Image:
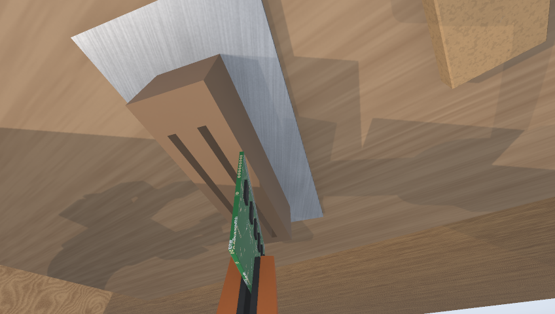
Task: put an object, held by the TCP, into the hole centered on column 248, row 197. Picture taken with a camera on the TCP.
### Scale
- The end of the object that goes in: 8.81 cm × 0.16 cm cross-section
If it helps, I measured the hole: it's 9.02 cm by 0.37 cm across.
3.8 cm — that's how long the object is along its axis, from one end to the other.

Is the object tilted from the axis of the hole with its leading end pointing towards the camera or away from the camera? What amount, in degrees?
towards, 1 degree

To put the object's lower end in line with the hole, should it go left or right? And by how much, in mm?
left, 4.7 mm

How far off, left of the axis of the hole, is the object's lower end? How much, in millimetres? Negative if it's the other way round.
-4.7

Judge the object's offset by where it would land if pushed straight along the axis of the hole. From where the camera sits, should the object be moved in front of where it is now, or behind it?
in front

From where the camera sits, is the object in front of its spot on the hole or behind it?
behind

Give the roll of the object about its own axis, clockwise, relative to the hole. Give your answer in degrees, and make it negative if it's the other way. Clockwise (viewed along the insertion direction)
14

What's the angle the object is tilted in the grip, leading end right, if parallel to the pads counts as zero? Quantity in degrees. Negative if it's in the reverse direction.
-3

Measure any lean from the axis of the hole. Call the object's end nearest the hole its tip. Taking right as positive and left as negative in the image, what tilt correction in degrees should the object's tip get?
3°
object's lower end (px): (255, 211)
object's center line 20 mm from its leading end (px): (254, 249)
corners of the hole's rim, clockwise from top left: (197, 128), (206, 125), (277, 236), (271, 237)
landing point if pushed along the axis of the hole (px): (255, 208)
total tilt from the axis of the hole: 3 degrees
